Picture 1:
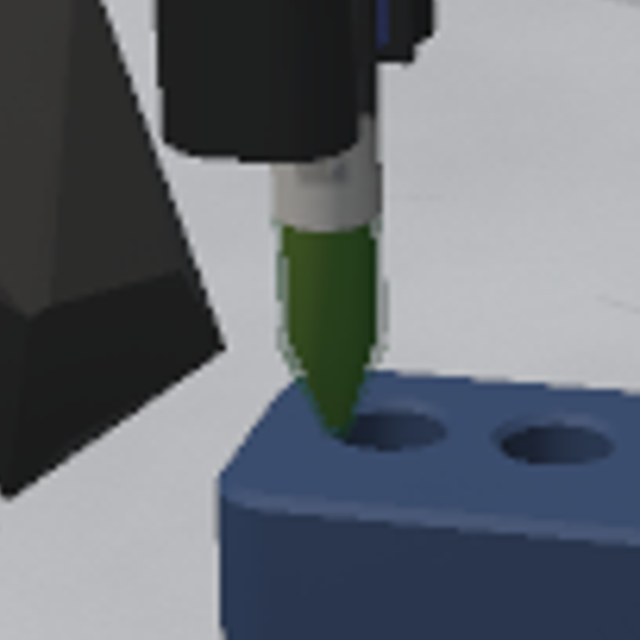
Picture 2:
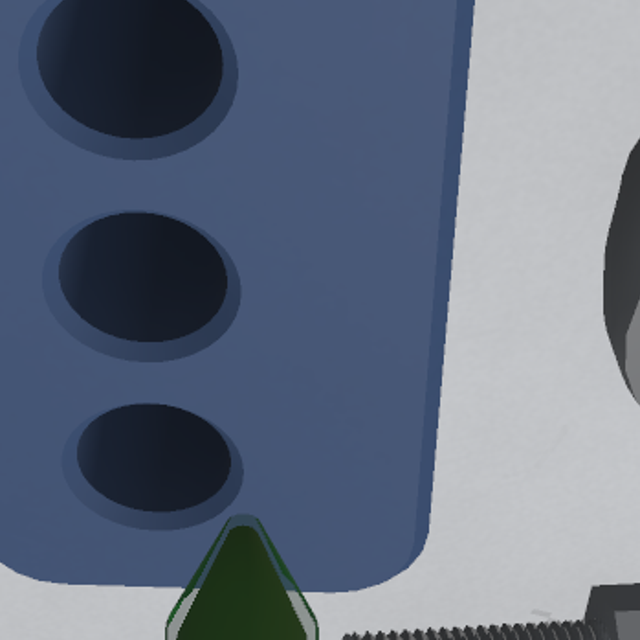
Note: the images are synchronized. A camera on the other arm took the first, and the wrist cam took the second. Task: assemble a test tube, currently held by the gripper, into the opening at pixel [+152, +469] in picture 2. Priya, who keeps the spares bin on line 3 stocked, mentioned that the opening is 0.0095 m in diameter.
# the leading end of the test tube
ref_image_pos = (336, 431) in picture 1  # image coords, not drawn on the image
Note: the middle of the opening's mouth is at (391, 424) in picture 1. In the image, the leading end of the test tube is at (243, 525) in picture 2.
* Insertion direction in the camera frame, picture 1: [0.02, 0.93, 0.37]
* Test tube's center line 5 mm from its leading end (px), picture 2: (242, 590)
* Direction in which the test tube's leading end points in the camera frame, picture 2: [0.00, -0.61, 0.79]
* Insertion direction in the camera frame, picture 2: [0.04, -0.61, 0.79]
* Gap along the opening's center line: 1 mm
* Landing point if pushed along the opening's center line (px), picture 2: (244, 509)
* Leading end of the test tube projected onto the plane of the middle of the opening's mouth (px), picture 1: (336, 446)
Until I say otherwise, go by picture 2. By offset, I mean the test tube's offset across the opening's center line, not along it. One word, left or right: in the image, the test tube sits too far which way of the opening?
right
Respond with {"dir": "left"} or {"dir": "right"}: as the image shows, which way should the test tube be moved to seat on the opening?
{"dir": "left"}
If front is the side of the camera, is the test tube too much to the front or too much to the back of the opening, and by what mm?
Too much to the back, 3 mm.
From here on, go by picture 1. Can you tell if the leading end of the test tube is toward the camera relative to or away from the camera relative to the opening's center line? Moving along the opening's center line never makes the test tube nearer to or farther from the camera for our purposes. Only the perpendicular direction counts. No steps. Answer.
Toward
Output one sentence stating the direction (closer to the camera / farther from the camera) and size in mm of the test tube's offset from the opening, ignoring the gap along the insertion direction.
The test tube is 5 mm closer to the camera.
